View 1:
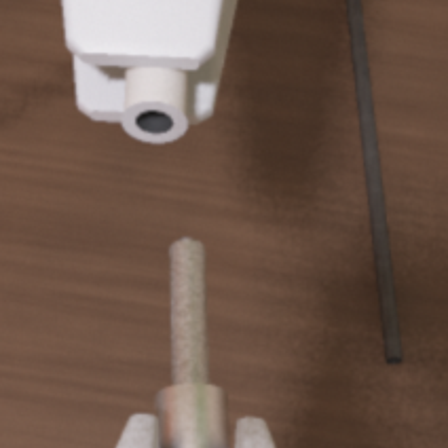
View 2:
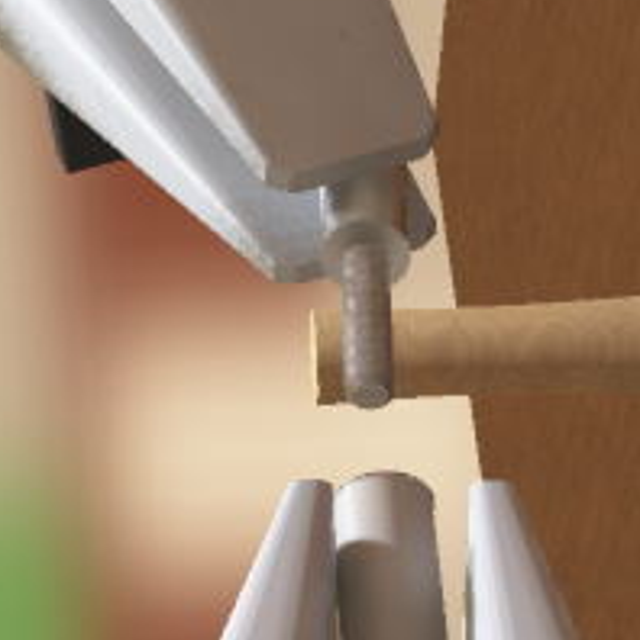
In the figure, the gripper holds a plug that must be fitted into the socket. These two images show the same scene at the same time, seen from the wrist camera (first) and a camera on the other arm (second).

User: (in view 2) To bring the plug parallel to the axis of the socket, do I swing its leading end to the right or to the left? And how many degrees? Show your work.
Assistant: Leading end at (370, 396)
20 mm back along its center line: (364, 243)
If it were straight, that would be at (355, 230)
The difference has a component of 7.9 px to the right
At about 11.5 px/mm, that's 7.9 / 11.5 = 0.7 mm
Its rear end leans asin(0.7 / 20) = 2° that way, so its leading end points to the left
So: 2 degrees right
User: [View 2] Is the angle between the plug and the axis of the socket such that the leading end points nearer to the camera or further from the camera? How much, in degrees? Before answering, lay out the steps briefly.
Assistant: Leading end at (370, 396)
20 mm back along its center line: (364, 243)
If it were straight, that would be at (355, 230)
The difference has a component of 12.7 px further from the camera
At about 8.98 px/mm, that's 12.7 / 8.98 = 1.4 mm
Its rear end leans asin(1.4 / 20) = 4° that way, so its leading end points nearer to the camera
So: 4 degrees nearer
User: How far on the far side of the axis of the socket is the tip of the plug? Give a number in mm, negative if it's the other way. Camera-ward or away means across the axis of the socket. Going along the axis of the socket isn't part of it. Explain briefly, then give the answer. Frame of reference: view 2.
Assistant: View 2: leading end at (370, 396), socket at (382, 506)
View 1: leading end at (187, 243), socket at (154, 122)
Let g be the gap along the axis, d the offset away from view 2's camera, and s the offset to the right in view 2
s ≈ -0.2 mm
In view 2 it looks 8.9 mm out along the axis: 0.76 g - 0.65 d = 8.9
In view 1 it looks 4.4 mm across the axis (right is positive): 1.0 d + 0.01 s = 4.4
Solving: g = 15.5 mm, d = 4.4 mm
So: 4.4
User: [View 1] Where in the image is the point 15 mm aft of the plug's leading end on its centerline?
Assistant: (190, 370)
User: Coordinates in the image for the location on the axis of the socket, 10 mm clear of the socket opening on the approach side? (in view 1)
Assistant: (150, 198)
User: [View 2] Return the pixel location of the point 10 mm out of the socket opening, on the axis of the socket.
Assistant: (373, 406)
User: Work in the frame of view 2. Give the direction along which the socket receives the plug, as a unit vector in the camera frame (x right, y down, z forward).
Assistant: [0.08, 0.80, -0.59]
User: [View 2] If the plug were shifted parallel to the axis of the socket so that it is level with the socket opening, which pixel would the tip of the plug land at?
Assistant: (383, 545)
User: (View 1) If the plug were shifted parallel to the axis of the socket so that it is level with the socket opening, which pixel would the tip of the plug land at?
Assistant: (192, 124)
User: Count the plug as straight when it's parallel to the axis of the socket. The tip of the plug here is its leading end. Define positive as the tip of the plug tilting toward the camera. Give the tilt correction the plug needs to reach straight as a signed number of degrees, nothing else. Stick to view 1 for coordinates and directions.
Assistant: -2
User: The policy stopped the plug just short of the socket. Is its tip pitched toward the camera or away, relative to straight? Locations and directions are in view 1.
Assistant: Its tip is pitched toward the camera.
